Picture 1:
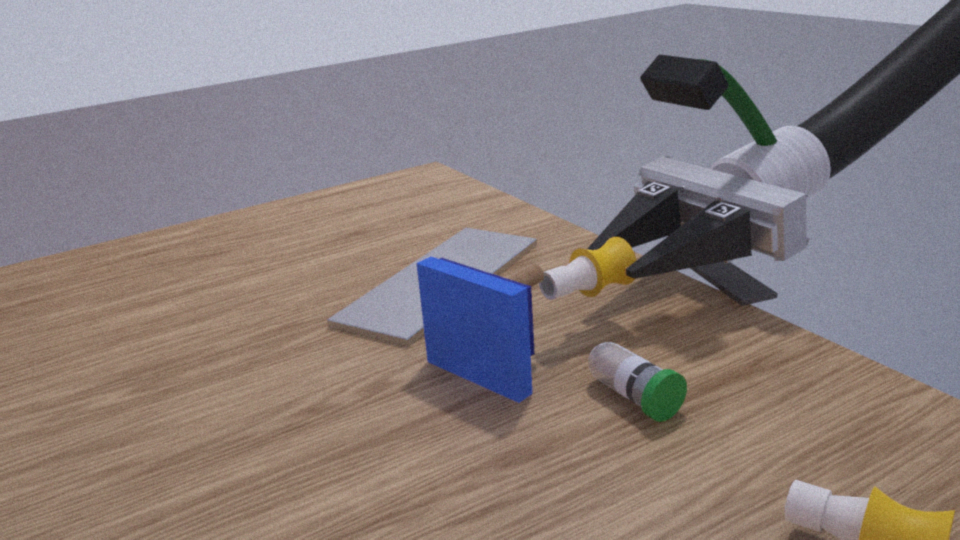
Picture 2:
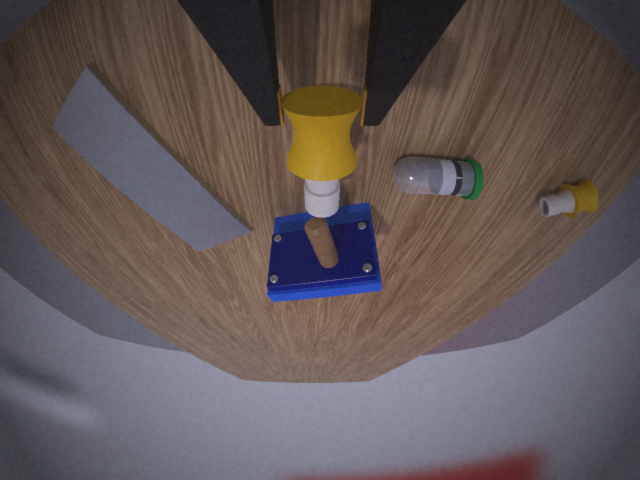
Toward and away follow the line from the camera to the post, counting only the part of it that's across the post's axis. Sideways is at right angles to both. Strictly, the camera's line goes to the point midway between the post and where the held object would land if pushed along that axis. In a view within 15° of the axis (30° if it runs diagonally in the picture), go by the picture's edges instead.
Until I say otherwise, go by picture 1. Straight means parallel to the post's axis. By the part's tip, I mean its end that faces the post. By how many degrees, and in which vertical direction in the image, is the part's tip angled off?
9° up
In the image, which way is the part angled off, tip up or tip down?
Tip up
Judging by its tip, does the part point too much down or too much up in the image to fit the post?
up
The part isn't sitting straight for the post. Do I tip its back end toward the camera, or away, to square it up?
Away
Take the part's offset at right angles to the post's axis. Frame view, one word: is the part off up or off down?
down
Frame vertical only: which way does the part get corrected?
Toward the top
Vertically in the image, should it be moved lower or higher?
Higher
